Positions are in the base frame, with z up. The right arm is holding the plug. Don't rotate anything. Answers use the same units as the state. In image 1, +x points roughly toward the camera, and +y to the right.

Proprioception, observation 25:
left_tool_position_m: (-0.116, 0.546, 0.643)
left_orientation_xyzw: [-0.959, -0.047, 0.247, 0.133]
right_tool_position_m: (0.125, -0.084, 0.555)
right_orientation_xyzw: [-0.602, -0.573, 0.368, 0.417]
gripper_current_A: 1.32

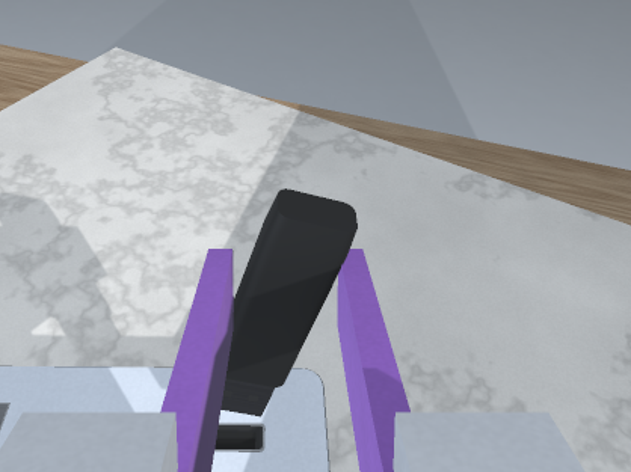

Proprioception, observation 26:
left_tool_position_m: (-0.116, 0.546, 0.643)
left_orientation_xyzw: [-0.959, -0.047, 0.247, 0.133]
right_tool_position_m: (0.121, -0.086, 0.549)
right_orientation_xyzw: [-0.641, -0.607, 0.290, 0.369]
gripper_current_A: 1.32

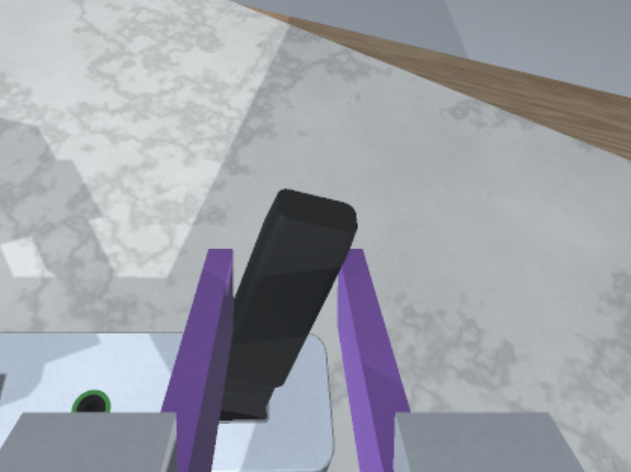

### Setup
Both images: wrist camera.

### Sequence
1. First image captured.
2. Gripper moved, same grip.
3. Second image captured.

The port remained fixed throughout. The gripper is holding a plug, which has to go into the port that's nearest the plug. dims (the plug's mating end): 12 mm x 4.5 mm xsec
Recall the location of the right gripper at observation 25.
(0.125, -0.084, 0.555)

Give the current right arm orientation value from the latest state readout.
[-0.641, -0.607, 0.290, 0.369]
